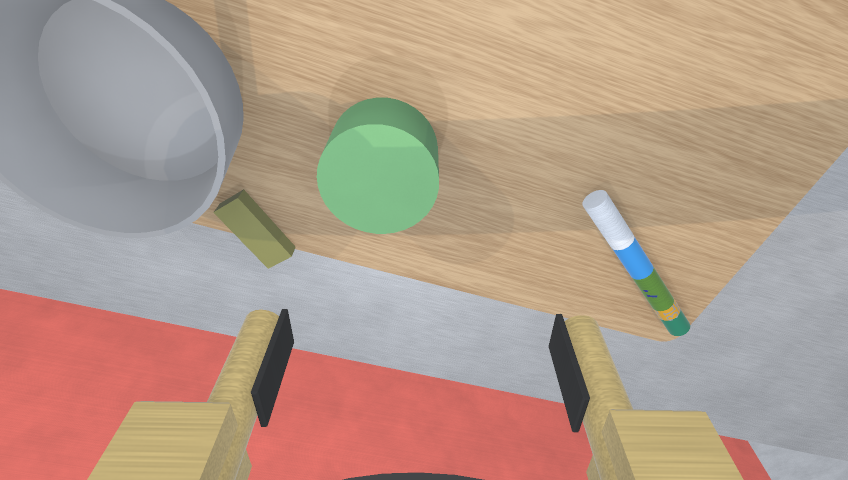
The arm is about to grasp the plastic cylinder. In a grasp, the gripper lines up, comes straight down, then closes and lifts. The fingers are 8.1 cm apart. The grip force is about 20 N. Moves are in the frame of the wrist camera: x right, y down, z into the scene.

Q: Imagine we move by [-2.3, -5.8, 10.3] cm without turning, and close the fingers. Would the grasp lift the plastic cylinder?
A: No.

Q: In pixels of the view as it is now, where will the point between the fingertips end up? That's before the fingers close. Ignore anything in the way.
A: [378, 182]
